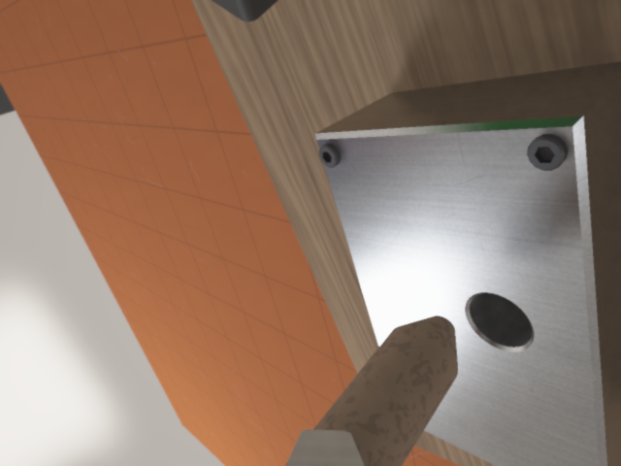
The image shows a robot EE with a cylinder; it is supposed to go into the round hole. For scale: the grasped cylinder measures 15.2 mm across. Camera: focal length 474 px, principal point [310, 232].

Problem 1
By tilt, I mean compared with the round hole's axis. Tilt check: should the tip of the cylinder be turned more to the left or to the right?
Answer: right
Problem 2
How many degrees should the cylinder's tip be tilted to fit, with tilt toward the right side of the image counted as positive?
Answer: 5.4°
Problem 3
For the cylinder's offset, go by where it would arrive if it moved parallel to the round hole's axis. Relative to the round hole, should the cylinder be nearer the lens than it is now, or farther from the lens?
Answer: Farther
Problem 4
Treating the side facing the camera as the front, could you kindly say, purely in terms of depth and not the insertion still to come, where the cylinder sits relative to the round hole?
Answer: In front of it
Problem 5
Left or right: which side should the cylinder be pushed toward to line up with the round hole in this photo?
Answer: right
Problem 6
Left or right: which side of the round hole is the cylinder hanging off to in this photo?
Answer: left
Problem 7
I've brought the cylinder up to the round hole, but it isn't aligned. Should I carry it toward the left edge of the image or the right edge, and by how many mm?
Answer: The right edge, 8.3 mm
